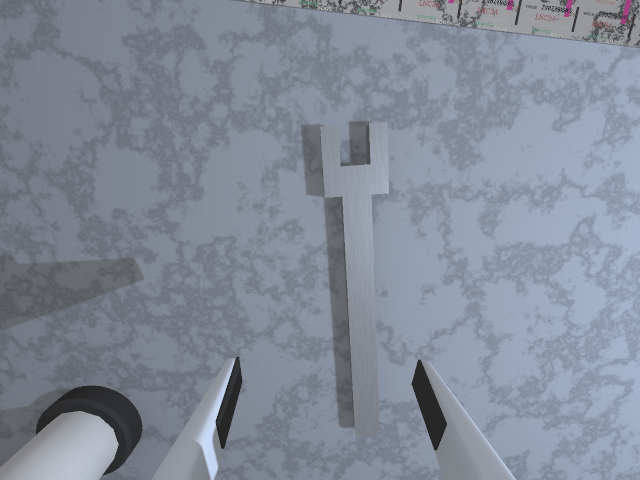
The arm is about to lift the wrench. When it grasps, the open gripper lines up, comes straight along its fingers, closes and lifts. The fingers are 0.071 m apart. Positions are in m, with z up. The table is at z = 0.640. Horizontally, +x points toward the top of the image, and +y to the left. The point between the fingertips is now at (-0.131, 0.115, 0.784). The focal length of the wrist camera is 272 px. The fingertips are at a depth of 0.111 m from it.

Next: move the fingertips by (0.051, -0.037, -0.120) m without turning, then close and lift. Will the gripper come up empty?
Yes.

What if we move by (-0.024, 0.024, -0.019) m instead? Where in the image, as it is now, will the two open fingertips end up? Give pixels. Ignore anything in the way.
(204, 386) and (348, 388)

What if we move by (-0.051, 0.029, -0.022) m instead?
(201, 429) and (338, 431)

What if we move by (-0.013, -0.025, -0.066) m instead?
(307, 320) and (415, 322)

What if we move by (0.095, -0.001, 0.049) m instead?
(134, 46) and (562, 64)

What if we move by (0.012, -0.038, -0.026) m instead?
(331, 311) and (472, 314)

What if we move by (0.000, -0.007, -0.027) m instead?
(270, 334) and (410, 336)

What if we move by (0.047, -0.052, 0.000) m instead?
(372, 255) and (556, 259)

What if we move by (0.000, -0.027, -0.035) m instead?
(309, 325) and (441, 328)
